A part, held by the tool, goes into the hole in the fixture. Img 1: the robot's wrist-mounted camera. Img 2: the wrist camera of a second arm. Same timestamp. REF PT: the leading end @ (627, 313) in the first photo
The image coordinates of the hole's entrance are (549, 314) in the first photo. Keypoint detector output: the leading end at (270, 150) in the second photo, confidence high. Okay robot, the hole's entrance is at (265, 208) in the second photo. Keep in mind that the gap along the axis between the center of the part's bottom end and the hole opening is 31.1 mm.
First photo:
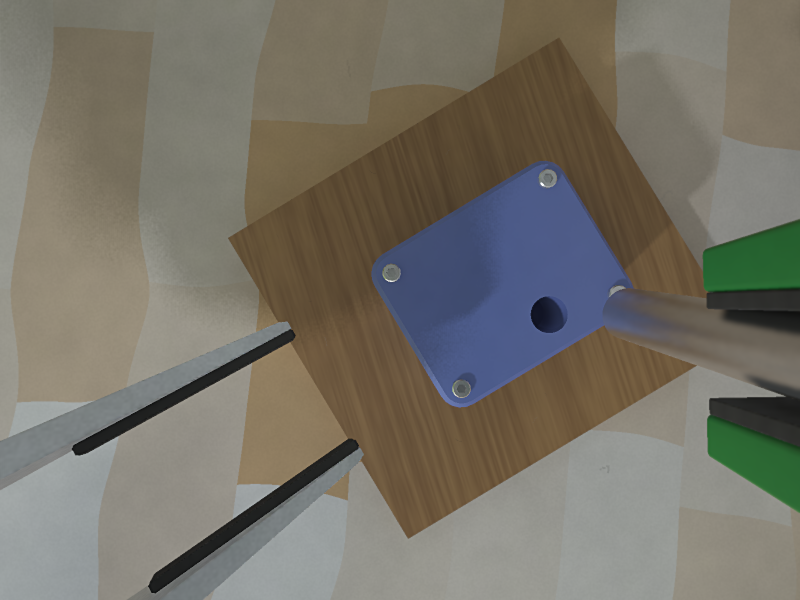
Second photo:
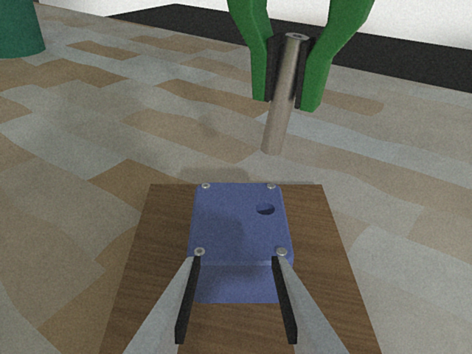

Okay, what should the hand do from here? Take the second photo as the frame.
Swing the part's back end 8 deg left, pivoting on its leading end. Shift the part 3.2 mm toward the camera. Then guide it straight in.
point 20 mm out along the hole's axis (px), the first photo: (583, 317)
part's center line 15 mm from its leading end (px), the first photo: (690, 329)
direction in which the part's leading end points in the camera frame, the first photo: [-0.06, -0.11, 0.99]
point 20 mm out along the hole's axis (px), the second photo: (268, 174)
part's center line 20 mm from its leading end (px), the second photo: (280, 108)
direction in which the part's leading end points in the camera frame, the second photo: [-0.15, 0.81, 0.57]
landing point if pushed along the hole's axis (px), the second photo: (266, 204)
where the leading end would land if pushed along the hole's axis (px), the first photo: (560, 310)
